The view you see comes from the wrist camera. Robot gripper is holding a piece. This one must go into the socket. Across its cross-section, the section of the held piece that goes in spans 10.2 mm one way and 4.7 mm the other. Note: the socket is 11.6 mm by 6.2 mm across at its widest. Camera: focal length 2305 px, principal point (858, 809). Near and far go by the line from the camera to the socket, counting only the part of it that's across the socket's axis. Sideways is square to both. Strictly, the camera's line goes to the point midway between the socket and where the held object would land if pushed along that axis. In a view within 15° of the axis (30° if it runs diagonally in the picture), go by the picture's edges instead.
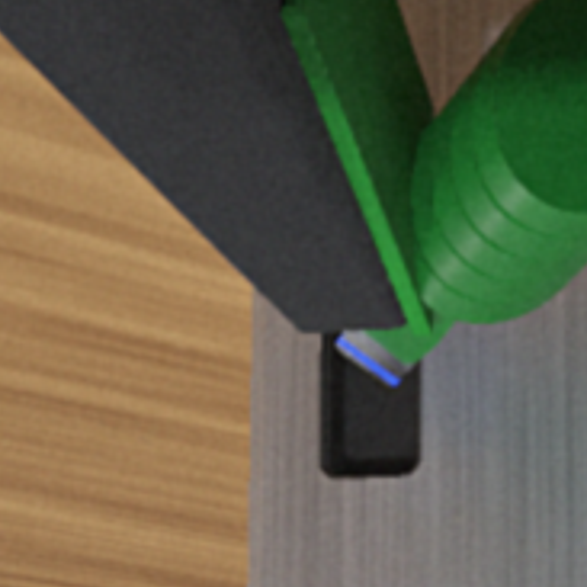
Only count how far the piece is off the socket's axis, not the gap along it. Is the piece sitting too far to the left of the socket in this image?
No

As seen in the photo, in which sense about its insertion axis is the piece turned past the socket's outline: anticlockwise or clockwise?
clockwise

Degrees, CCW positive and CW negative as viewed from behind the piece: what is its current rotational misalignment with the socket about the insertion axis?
-31°

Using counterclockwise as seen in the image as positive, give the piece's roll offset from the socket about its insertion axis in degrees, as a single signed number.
-31

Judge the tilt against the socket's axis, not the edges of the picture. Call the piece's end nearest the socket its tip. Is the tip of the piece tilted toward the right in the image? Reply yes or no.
no

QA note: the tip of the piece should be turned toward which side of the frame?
Right

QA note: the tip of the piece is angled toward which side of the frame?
Left

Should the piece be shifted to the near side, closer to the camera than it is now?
Yes

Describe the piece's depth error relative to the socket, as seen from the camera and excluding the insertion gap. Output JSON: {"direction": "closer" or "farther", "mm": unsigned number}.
{"direction": "farther", "mm": 2.4}

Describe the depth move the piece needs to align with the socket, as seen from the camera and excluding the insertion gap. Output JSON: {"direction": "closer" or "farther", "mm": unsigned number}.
{"direction": "closer", "mm": 2.4}

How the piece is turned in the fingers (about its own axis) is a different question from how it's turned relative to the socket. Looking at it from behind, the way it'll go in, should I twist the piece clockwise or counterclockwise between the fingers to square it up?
counterclockwise

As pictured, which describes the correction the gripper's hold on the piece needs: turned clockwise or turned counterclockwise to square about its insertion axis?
It needs to be turned counterclockwise.
